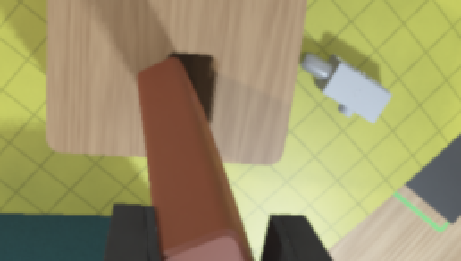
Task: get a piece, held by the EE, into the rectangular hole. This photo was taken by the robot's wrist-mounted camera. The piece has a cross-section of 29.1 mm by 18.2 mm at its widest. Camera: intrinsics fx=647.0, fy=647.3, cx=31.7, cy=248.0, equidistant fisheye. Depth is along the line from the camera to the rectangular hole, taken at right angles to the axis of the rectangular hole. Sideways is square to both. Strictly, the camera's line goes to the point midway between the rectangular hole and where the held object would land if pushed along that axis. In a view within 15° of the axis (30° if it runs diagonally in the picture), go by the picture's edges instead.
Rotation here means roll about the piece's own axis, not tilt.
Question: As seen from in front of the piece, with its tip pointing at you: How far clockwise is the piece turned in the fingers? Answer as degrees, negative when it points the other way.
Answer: 29

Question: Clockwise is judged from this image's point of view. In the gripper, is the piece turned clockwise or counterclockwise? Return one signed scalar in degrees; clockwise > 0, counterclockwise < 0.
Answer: -29
